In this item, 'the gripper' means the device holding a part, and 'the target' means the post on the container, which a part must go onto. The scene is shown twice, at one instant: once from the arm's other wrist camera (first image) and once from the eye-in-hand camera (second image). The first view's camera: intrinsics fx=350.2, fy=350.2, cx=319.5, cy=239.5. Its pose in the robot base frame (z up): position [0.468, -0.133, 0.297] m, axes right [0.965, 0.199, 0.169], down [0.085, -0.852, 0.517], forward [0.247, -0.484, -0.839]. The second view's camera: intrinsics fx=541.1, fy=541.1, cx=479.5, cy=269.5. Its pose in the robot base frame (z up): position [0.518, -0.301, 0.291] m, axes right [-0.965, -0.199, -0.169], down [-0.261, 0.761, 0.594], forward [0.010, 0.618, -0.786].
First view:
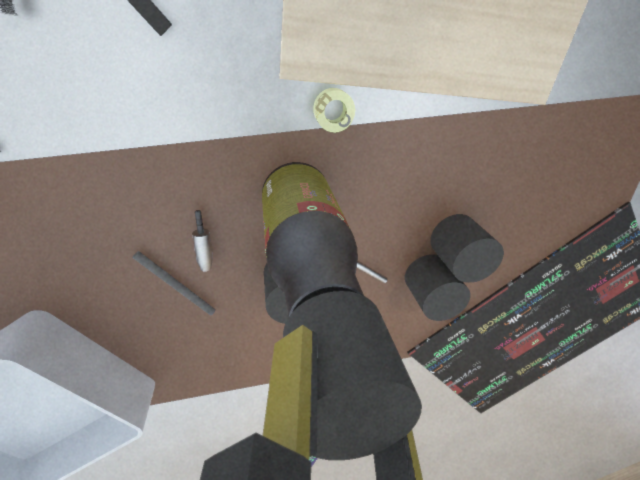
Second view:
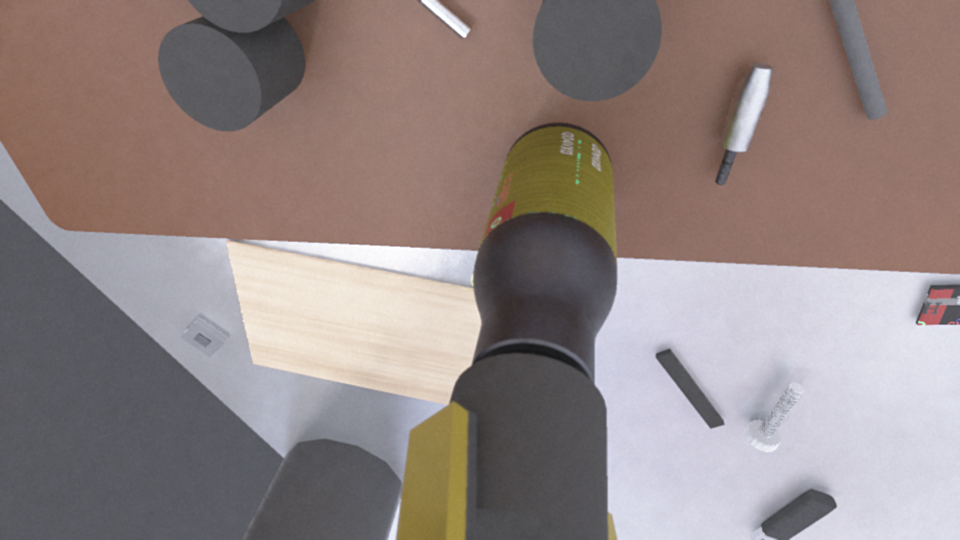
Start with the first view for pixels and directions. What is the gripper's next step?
It's lined up and straight, so guide it straight on.
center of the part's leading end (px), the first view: [332, 329]
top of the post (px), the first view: [329, 317]
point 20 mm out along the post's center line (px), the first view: [342, 365]
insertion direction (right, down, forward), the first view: [-0.17, -0.52, 0.84]
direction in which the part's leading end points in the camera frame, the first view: [-0.18, -0.51, 0.84]
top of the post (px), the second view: [530, 386]
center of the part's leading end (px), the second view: [527, 407]
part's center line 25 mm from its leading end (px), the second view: [512, 522]
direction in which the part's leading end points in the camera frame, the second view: [0.18, -0.60, 0.78]
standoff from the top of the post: 5.8 mm
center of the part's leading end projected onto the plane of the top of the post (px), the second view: [530, 386]
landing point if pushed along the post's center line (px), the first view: [329, 317]
